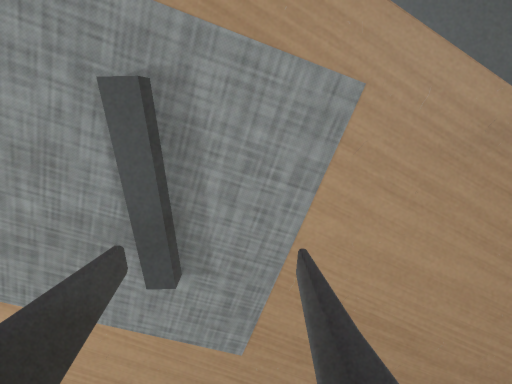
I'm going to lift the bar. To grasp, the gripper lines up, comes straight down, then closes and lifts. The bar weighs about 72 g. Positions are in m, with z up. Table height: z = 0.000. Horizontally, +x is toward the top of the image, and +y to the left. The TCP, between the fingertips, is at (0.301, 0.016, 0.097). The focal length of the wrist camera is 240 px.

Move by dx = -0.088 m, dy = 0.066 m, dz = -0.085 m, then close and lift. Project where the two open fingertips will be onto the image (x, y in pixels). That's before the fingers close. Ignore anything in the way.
(119, 281) and (202, 283)

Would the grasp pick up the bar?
Yes.

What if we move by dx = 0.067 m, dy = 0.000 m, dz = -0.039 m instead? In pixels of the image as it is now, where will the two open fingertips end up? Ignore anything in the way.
(139, 93) and (292, 97)

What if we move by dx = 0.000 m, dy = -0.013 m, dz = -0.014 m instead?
(167, 239) and (318, 242)

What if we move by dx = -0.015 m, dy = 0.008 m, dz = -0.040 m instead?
(150, 238) and (272, 240)

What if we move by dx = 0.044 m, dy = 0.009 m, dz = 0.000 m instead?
(78, 156) and (280, 161)
